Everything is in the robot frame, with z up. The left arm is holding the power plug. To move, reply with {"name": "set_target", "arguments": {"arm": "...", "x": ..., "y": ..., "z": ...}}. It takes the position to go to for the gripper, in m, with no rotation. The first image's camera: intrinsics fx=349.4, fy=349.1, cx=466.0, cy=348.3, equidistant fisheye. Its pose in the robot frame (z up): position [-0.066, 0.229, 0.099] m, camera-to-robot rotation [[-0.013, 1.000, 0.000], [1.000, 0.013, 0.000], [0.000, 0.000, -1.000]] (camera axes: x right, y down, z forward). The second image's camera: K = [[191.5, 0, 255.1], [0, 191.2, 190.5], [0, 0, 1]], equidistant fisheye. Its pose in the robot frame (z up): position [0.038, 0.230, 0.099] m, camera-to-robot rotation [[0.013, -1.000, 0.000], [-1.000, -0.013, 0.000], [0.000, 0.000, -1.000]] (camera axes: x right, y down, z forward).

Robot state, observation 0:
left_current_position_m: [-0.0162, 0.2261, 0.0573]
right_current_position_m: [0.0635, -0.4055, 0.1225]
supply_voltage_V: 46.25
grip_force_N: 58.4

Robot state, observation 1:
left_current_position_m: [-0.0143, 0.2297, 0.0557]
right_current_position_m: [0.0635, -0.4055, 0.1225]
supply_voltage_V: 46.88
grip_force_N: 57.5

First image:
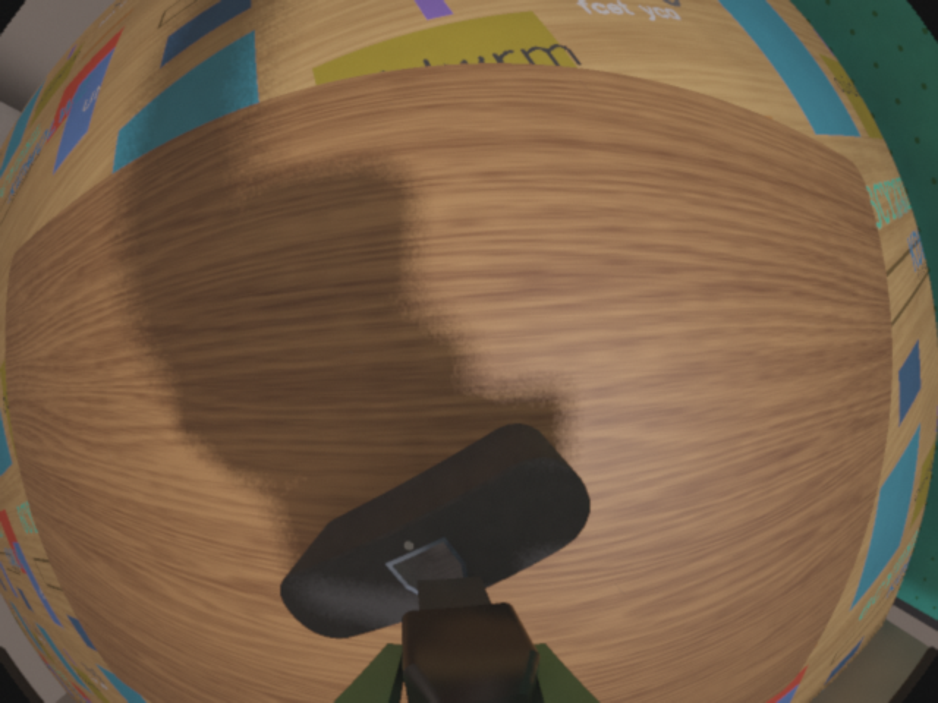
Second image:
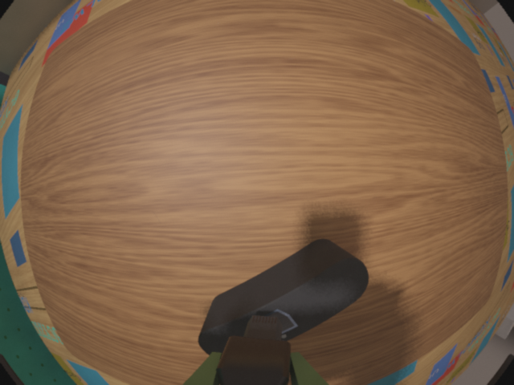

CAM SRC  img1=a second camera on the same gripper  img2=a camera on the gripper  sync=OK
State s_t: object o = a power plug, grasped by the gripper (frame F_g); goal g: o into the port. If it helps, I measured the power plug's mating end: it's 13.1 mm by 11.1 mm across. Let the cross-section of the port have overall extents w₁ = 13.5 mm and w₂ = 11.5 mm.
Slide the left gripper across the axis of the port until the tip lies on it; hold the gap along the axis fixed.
{"name": "set_target", "arguments": {"arm": "left", "x": -0.0180, "y": 0.2257, "z": 0.0557}}

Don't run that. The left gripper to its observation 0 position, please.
{"name": "set_target", "arguments": {"arm": "left", "x": -0.0162, "y": 0.2261, "z": 0.0573}}
